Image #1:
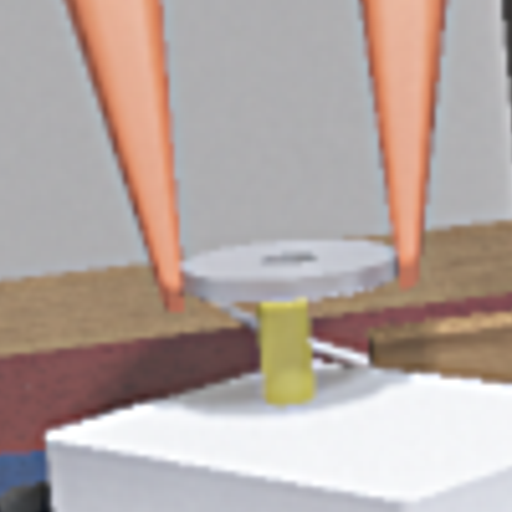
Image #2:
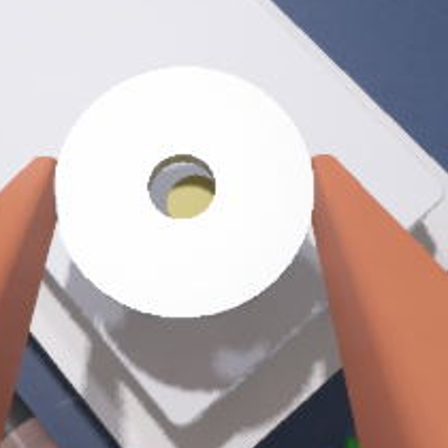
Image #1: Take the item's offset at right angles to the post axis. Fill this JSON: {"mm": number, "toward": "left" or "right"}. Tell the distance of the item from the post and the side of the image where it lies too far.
{"mm": 2, "toward": "right"}
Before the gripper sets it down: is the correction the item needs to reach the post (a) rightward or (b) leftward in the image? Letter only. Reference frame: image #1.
b
